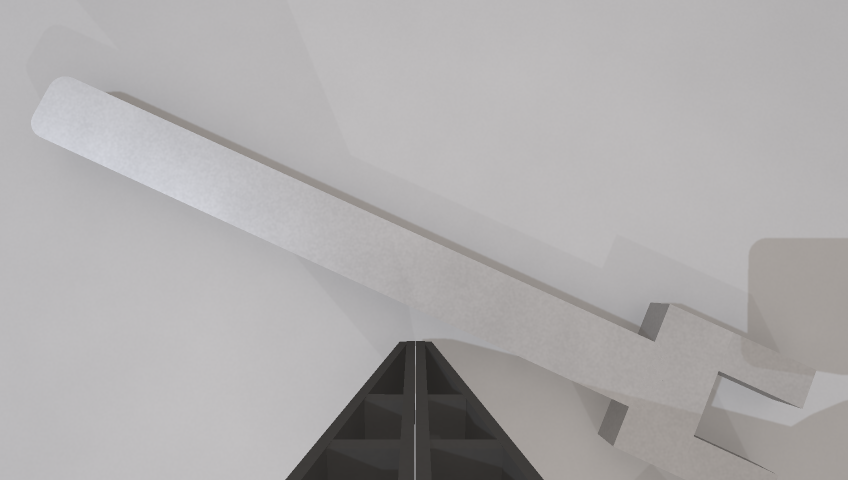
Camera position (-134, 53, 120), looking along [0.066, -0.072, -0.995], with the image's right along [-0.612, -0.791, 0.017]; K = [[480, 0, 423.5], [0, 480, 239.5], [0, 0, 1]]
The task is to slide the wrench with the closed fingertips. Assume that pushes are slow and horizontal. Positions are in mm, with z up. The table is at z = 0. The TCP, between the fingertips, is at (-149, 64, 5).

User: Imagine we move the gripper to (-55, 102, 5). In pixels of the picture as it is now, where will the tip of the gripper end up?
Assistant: (56, 148)

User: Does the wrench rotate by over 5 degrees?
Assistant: No
